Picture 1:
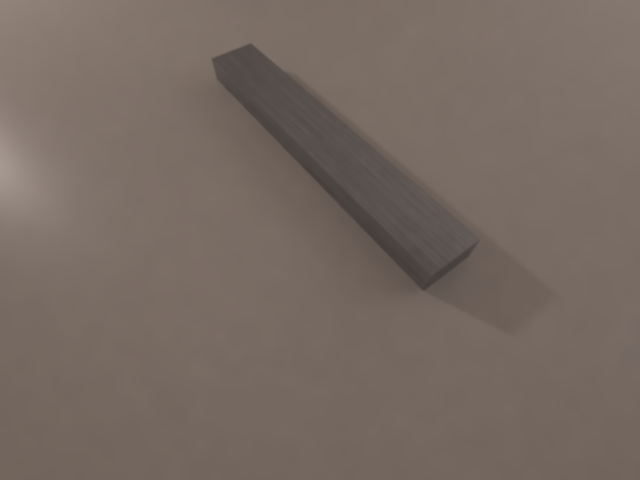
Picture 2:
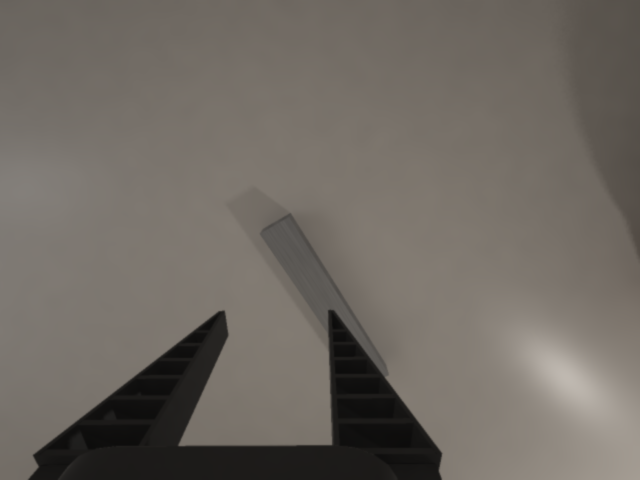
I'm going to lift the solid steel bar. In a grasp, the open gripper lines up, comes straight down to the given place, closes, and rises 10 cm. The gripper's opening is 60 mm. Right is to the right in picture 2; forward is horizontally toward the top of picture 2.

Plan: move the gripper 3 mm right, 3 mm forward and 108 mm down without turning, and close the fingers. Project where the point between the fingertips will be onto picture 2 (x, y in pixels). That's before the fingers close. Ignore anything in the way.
[297, 250]

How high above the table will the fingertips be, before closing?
9 mm

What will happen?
It swings in the fingers, since they grip too far from its center of mass.

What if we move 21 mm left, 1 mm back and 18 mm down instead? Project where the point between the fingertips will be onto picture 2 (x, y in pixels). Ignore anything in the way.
[249, 307]

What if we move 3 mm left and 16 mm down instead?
[277, 307]

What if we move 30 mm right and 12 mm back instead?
[328, 339]

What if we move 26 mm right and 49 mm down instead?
[321, 283]

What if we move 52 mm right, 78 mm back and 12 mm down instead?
[357, 403]

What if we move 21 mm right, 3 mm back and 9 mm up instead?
[312, 337]

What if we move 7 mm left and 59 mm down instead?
[279, 277]

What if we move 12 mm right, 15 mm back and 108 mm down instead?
[307, 268]
